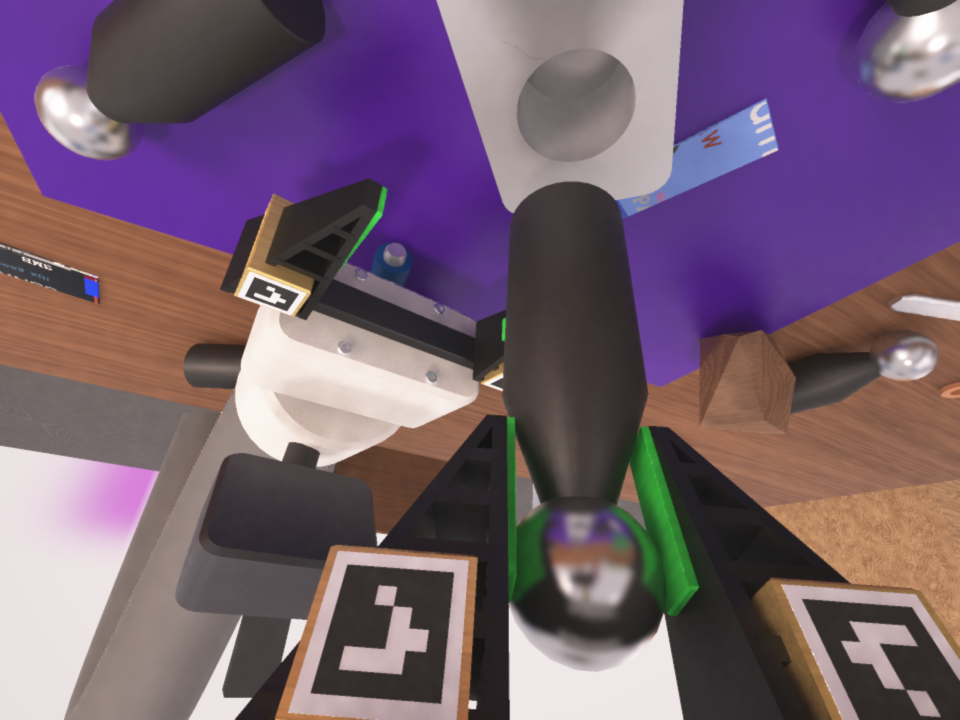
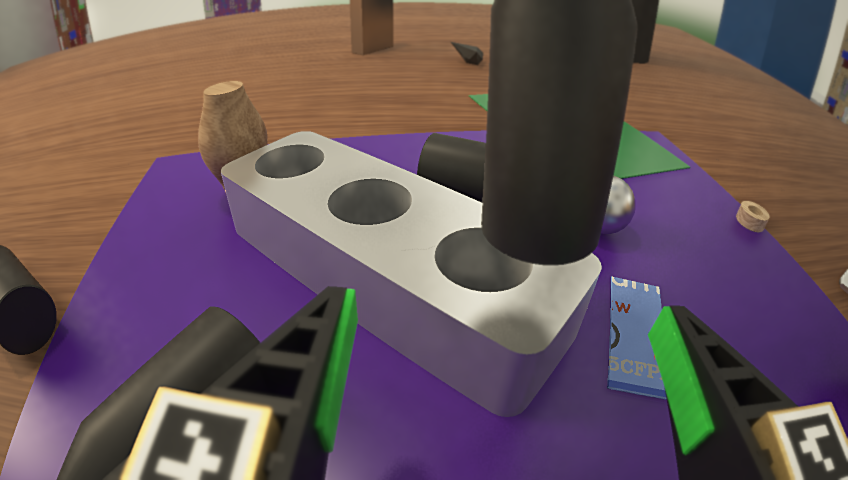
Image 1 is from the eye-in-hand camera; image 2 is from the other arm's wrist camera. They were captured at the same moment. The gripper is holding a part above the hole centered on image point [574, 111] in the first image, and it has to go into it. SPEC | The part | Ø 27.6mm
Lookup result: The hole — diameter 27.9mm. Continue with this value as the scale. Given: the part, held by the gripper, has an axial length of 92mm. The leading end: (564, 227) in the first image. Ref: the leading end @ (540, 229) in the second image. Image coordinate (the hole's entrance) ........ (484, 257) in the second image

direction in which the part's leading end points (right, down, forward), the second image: [0.02, 0.82, 0.58]
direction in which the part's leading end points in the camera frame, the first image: [0.07, -0.84, 0.53]
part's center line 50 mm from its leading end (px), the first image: (573, 406)
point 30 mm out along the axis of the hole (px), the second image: (496, 162)
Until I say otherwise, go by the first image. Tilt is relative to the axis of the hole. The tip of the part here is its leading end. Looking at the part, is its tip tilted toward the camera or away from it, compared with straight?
away
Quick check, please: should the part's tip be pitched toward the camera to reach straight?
Yes
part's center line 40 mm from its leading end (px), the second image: (561, 56)
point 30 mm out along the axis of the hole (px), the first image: (579, 199)
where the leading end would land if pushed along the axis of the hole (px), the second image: (526, 293)
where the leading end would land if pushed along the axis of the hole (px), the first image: (563, 172)
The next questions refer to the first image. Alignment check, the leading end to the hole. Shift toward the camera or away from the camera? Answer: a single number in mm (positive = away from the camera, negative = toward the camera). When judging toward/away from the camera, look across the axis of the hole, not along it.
-17
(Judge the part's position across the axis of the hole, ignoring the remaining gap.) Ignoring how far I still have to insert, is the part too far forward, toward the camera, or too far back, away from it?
It's too far back.
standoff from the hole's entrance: 21 mm
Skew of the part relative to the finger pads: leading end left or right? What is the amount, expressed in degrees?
0 deg
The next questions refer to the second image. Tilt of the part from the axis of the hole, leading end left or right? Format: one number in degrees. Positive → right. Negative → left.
3
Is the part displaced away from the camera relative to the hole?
No
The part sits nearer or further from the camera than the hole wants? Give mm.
Nearer, 11 mm.
